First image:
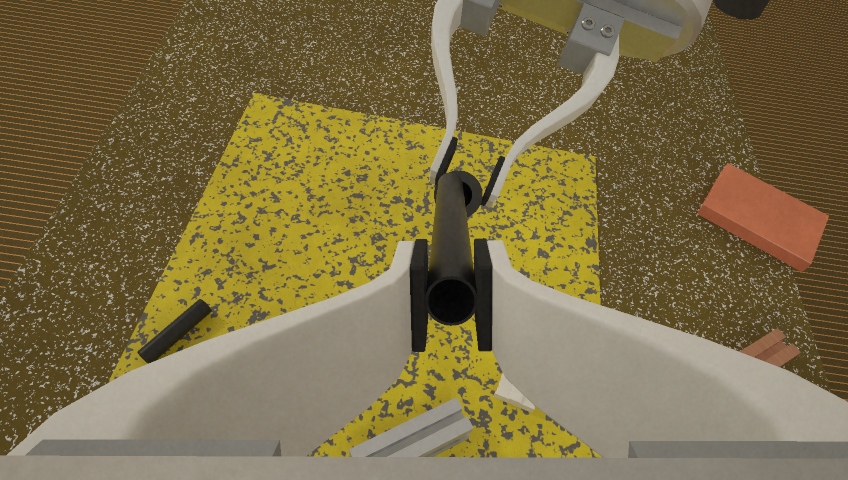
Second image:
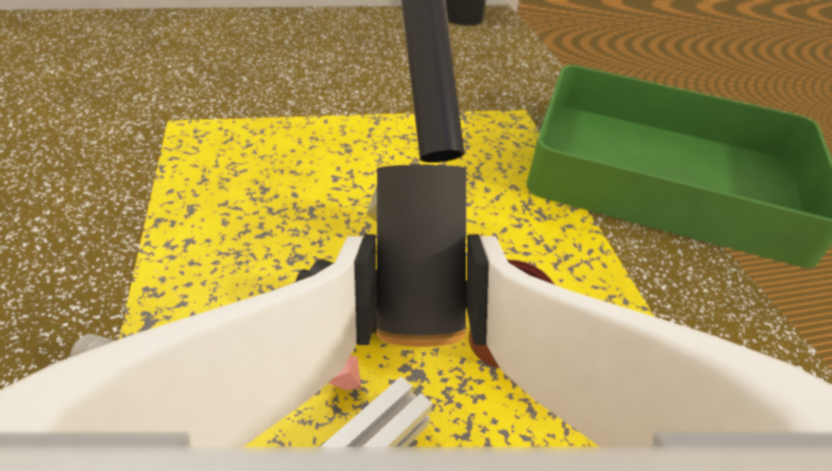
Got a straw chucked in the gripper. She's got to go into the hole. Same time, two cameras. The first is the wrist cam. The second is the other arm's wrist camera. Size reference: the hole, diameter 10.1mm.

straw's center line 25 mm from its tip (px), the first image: (450, 197)
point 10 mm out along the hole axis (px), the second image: (421, 117)
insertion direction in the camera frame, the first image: [0.08, -0.06, 1.00]
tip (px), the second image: (442, 156)
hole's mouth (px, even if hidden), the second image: (421, 168)
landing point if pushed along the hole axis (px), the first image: (450, 184)

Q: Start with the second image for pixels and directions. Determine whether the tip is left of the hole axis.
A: no

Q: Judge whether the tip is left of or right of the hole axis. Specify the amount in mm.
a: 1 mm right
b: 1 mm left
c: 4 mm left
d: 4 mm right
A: d
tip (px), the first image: (450, 184)
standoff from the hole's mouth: 2 mm
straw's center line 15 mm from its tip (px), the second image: (433, 82)

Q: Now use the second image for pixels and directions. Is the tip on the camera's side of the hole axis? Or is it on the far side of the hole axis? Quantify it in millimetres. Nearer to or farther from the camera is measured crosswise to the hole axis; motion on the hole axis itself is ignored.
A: 2 mm to the camera's side

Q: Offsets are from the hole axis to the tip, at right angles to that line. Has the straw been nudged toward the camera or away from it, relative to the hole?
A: Toward it
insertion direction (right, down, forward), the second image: [0.00, 1.00, 0.02]

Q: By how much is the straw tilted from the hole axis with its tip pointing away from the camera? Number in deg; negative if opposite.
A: -9
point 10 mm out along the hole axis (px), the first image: (457, 194)
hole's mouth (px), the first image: (458, 194)
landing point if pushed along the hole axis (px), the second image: (442, 167)
